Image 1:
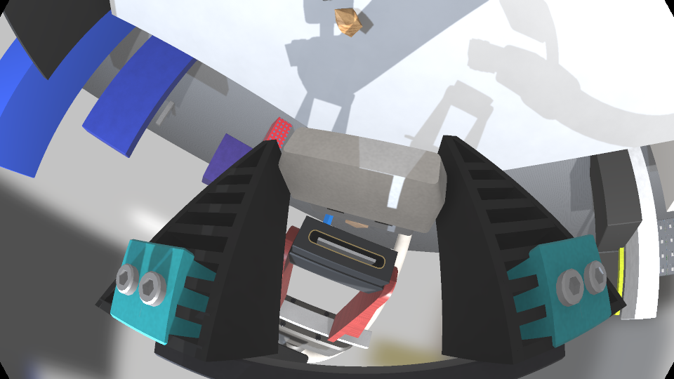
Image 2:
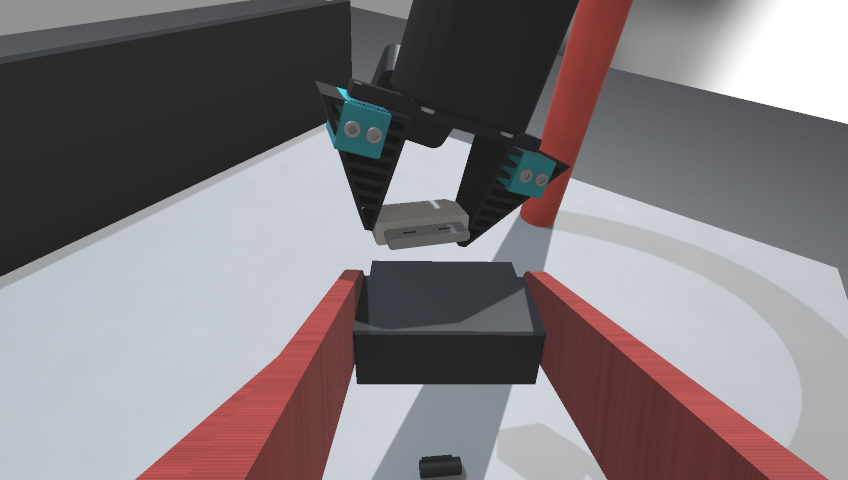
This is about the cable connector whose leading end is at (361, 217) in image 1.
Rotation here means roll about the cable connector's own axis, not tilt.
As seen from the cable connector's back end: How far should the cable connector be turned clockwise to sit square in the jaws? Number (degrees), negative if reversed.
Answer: -18

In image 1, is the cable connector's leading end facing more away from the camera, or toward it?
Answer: away
